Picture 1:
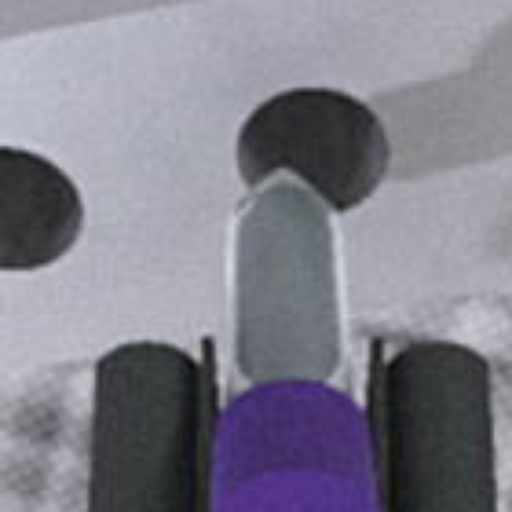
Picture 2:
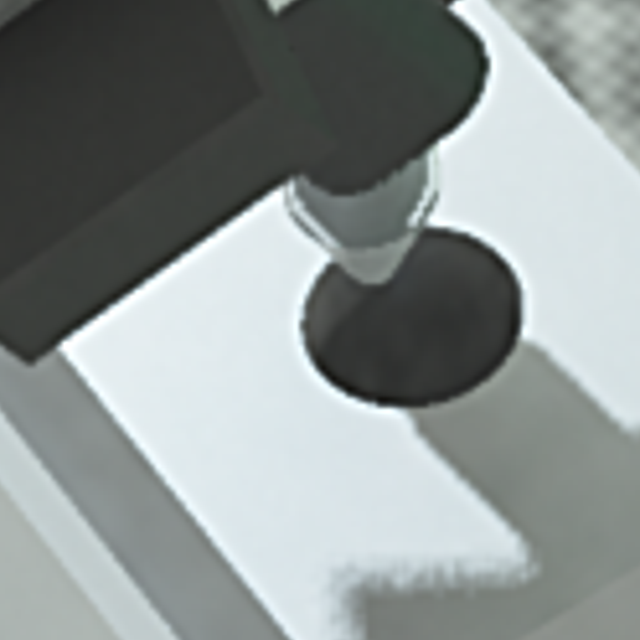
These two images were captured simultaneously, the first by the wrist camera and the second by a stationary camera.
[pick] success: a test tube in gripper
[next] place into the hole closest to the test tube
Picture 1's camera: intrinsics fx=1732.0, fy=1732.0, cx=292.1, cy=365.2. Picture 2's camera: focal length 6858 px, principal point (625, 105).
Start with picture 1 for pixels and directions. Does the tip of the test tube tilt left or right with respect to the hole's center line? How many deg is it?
1° left
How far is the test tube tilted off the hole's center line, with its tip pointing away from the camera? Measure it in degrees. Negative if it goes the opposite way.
2
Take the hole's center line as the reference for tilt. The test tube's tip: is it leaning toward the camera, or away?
away
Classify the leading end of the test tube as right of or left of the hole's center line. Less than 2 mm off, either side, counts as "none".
left
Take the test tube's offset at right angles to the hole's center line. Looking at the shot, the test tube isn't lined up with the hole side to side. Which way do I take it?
Right
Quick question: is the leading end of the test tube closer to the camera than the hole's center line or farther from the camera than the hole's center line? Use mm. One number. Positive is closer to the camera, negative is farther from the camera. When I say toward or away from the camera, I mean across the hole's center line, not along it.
-1.2
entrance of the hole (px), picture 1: (312, 154)
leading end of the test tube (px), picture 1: (282, 180)
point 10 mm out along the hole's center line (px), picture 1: (313, 222)
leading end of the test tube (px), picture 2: (373, 269)
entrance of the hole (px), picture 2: (412, 316)
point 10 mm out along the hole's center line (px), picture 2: (390, 211)
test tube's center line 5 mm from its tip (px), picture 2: (366, 217)
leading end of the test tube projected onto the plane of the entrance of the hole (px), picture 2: (377, 290)
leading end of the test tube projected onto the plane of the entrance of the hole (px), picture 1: (282, 166)
